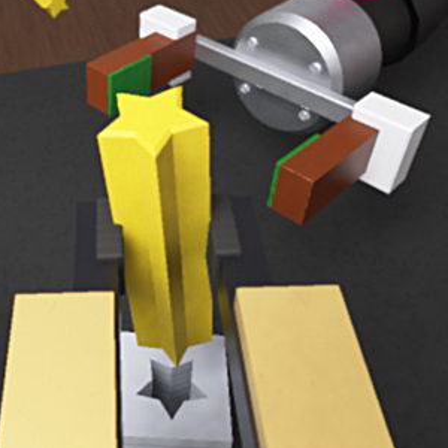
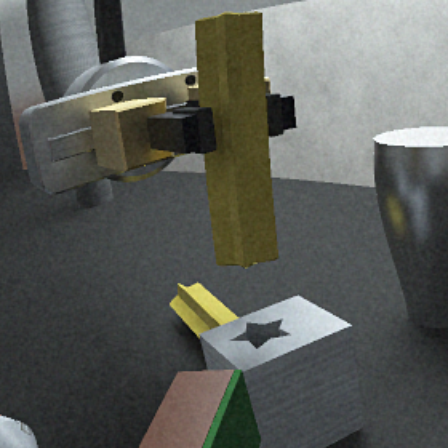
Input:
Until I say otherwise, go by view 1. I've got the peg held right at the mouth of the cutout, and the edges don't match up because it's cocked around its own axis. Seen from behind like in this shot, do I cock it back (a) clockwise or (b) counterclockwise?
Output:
a
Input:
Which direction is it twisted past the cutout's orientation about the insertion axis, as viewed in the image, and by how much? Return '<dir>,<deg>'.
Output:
counterclockwise,4
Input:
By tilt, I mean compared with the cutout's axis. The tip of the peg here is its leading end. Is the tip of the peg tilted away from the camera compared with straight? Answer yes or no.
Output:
yes
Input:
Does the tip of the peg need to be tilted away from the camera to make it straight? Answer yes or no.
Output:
no
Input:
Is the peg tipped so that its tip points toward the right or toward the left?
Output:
Its tip points toward the right.
